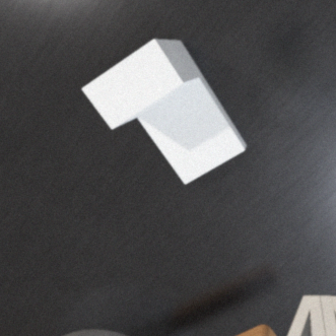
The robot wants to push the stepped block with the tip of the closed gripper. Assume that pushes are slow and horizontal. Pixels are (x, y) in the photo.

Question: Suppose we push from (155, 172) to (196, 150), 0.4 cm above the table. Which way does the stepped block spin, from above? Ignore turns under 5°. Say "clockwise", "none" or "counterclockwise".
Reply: counterclockwise
